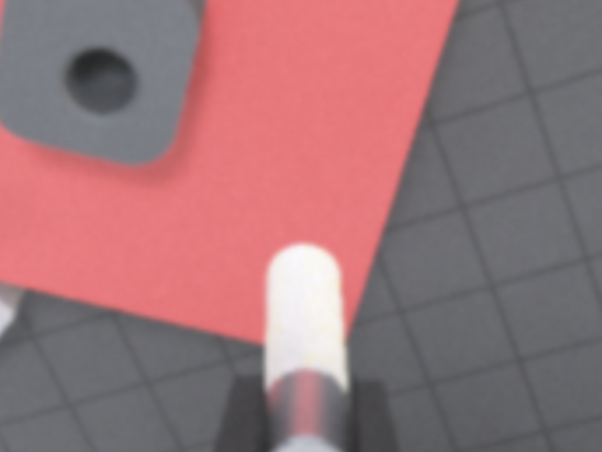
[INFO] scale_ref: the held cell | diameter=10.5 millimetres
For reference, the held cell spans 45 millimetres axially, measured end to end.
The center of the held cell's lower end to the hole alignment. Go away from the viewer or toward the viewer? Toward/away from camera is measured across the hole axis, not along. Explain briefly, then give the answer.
Tip at (303, 274), hole at (99, 85)
Gap along the axis ≈ 11.6 mm
Pushed straight in, it lands at (304, 236)
Its miss has a component of 109.2 px away from the viewer
Scale that way ≈ 5.76 px/mm
Offset = 109.2 / 5.76 = 19.0 mm
Answer: toward
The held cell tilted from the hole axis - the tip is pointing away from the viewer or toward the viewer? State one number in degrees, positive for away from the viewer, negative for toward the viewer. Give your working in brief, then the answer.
Tip at (303, 274)
30 mm back along its center line: (306, 400)
If it were straight, that would be at (299, 397)
The difference has a component of 1.4 px away from the viewer
At about 6.37 px/mm, that's 1.4 / 6.37 = 0.2 mm
Its tail end leans asin(0.2 / 30) = 0° that way
Answer: 0
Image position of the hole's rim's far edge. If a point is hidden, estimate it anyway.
(94, 117)
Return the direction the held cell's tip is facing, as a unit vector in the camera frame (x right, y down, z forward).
[0.09, -0.44, 0.89]
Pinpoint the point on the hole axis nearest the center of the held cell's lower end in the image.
(86, 116)
